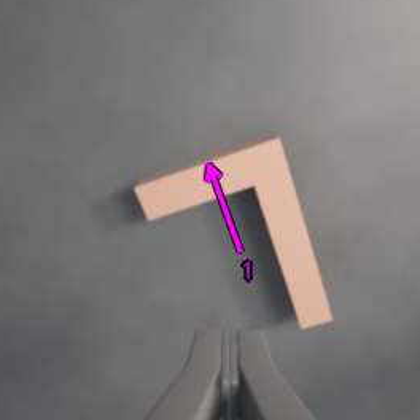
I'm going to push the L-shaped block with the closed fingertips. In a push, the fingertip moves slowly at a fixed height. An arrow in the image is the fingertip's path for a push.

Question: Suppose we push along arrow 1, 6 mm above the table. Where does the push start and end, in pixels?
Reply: From [240, 250] to [209, 165]

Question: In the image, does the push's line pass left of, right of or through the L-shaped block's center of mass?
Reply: Left of it

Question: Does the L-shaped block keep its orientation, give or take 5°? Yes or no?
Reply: No
